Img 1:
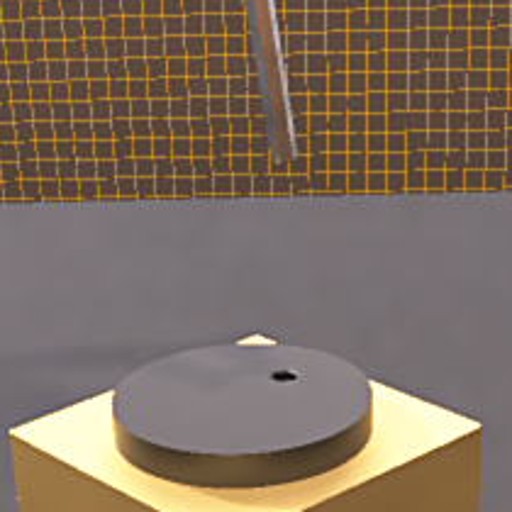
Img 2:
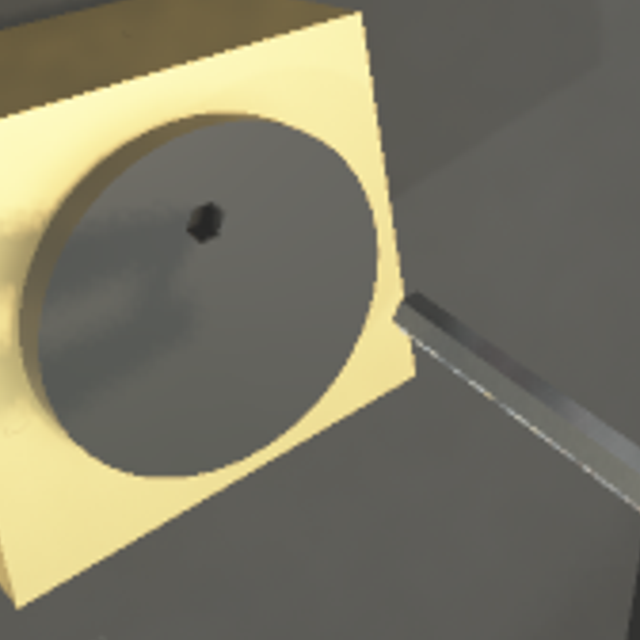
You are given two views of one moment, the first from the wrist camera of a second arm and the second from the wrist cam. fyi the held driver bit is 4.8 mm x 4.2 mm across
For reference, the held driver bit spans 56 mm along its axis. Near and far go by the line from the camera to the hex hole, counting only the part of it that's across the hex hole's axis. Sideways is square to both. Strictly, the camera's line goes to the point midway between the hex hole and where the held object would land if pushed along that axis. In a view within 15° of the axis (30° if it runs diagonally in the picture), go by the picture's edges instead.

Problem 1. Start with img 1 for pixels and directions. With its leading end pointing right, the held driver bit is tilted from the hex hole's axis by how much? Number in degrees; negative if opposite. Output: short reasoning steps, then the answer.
Leading end at (285, 159)
20 mm back along its center line: (267, 51)
If it were straight, that would be at (281, 45)
The difference has a component of 14.0 px left
At about 5.73 px/mm, that's 14.0 / 5.73 = 2.4 mm
Its rear end leans asin(2.4 / 20) = 7° that way, so its leading end points right
So: 7
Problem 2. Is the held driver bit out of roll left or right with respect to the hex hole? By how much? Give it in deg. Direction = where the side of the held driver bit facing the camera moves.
Unclear from this view: somewhere between 21° left and 9° right. A closer look or another angle would help.
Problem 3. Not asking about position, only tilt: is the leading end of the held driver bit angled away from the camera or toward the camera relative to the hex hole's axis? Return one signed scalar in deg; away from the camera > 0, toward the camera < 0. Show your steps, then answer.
If it were straight, the held driver bit would be seen about 73° from end-on
It's seen about 66° from end-on
Its rear end leans 73 - 66 = 7° toward the camera, so its leading end points away from the camera
So: 7
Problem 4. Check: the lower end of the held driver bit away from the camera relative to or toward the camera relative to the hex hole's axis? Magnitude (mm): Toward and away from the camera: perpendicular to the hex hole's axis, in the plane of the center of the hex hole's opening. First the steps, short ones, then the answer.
Img 1: leading end at (285, 159), hex hole at (284, 375)
Img 2: leading end at (407, 310), hex hole at (207, 222)
Let g be the gap along the axis, d the offset away from img 1's camera, and s the offset to the right in img 1
s ≈ 1.6 mm
In img 1 it looks 38.7 mm out along the axis: 0.91 g + 0.4 d = 38.7
In img 2 it looks 24.0 mm out along the axis: 0.52 g - 0.85 d - 0.07 s = 24.0
Solving: g = 43.3 mm, d = -1.9 mm
So: 1.9 mm toward
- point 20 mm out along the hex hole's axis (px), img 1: (280, 277)
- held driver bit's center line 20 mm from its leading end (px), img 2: (529, 398)
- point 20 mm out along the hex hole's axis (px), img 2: (281, 261)
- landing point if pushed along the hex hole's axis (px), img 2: (224, 216)
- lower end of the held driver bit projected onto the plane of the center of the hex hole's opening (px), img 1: (292, 379)
